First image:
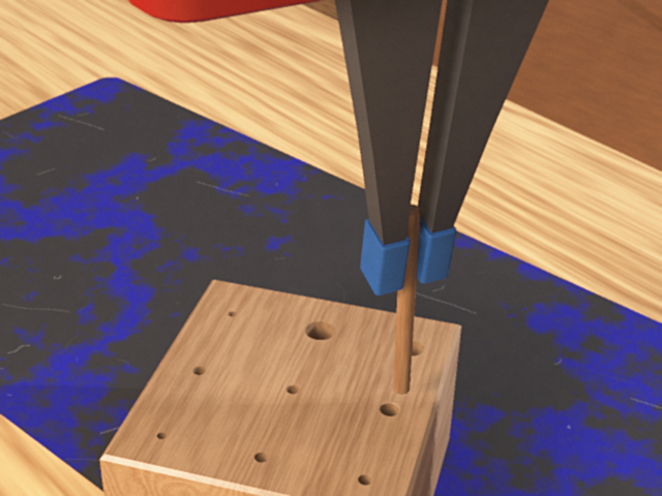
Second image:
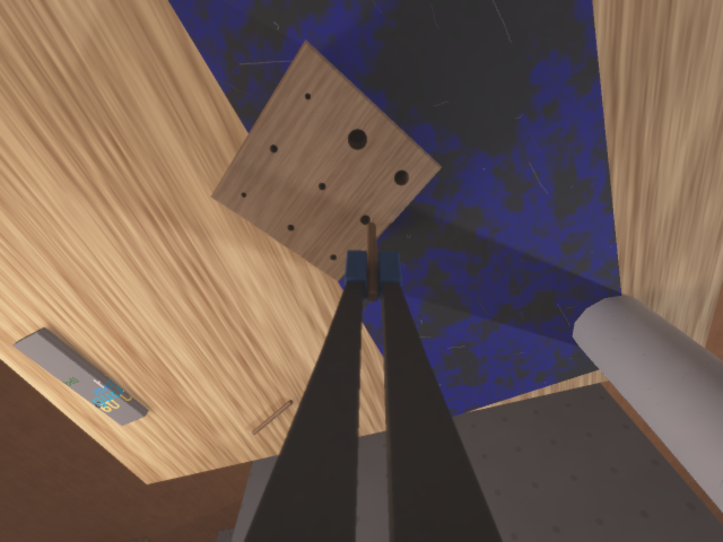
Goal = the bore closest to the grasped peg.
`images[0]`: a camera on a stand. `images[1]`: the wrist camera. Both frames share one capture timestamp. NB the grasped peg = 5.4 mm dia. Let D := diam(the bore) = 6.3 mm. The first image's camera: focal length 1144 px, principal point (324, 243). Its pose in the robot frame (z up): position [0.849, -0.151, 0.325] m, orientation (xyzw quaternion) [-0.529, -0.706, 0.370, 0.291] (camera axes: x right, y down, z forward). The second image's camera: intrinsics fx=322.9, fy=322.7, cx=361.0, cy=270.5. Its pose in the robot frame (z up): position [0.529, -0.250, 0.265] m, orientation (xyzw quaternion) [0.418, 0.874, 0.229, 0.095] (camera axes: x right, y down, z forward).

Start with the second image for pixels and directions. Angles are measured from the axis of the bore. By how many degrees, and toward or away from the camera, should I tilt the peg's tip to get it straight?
3 degrees, away from the camera.
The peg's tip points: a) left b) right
b
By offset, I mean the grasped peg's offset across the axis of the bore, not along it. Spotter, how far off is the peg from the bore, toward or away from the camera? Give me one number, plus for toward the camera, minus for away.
-1.3 mm
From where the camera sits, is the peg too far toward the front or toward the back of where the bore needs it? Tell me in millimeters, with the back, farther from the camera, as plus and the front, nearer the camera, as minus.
+1.3 mm
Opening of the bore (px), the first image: (389, 409)
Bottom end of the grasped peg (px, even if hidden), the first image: (401, 389)
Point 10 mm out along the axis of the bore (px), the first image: (391, 385)
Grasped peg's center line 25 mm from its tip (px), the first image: (404, 331)
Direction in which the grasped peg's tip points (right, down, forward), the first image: [0.00, 0.79, 0.61]
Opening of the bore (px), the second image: (365, 220)
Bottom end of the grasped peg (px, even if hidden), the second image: (371, 226)
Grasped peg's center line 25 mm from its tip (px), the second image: (371, 245)
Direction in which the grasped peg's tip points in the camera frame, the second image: [0.02, -0.52, 0.85]
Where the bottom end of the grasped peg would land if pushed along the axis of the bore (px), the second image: (370, 221)
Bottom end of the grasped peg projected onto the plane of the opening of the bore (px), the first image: (400, 408)
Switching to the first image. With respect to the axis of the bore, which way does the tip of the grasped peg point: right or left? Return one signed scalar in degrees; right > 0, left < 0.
+1
